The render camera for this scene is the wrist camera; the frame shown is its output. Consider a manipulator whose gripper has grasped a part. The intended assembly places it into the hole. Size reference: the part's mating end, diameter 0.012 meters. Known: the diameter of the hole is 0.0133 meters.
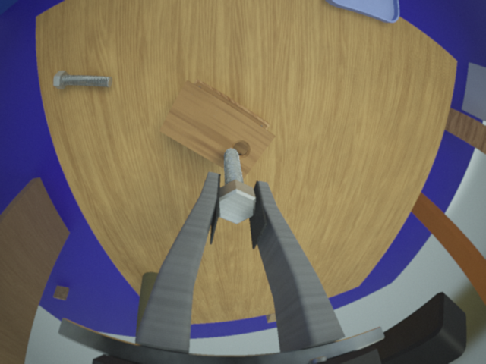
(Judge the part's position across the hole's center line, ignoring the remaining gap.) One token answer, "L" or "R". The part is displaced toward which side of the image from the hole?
L
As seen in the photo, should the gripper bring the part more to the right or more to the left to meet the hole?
It should bring it more to the right.
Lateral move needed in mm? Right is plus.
8.0 mm
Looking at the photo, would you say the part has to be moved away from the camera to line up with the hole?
No
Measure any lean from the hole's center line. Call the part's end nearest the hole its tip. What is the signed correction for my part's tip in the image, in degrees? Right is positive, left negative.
3°
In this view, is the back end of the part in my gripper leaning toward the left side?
No
